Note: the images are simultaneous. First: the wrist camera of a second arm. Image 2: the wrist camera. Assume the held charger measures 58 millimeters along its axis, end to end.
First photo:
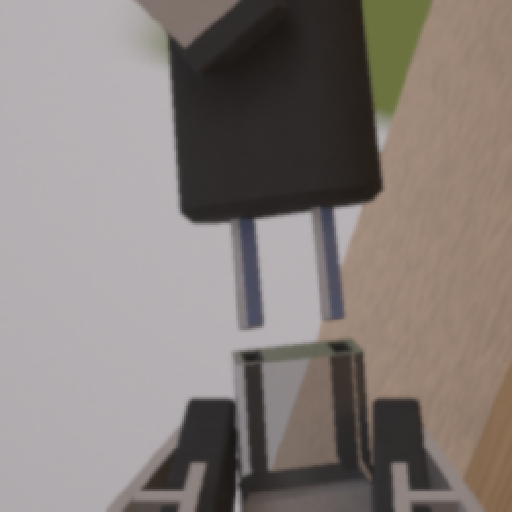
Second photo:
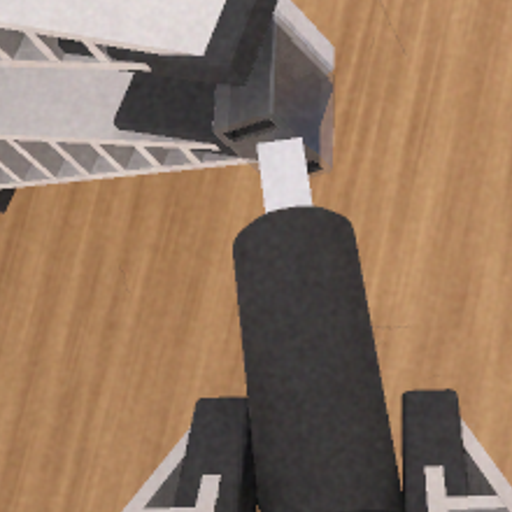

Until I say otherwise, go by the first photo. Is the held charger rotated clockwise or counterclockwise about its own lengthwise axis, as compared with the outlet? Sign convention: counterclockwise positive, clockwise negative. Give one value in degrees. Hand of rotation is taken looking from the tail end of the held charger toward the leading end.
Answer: -27
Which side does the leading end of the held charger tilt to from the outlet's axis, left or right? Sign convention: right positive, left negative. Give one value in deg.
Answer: 2
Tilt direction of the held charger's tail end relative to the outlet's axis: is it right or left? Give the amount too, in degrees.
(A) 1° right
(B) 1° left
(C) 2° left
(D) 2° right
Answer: C
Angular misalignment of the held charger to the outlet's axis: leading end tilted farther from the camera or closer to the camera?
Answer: closer
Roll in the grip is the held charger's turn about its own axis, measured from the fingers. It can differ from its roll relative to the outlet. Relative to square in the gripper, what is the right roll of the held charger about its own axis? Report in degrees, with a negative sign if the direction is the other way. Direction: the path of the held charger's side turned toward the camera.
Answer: 0
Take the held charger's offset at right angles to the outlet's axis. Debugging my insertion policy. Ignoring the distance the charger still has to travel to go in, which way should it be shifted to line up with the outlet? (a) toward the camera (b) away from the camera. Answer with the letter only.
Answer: a
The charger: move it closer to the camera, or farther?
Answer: Closer
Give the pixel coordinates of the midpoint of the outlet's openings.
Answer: (296, 351)
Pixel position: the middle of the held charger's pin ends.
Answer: (292, 325)
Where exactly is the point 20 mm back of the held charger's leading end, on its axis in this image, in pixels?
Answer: (279, 187)
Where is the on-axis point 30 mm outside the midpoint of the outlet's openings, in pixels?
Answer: (283, 141)
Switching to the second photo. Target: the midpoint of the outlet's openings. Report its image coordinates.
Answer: (274, 151)
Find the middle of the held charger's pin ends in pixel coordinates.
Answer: (282, 168)
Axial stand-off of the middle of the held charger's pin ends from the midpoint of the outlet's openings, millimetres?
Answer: 3.4 mm
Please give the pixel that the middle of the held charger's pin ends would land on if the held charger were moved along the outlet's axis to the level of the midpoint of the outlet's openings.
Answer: (283, 148)
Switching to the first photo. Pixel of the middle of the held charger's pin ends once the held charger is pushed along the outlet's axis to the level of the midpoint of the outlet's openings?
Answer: (293, 349)
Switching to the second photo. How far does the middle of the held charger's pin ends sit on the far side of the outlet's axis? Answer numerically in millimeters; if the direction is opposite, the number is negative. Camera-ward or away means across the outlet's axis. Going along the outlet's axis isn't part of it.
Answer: -1.0
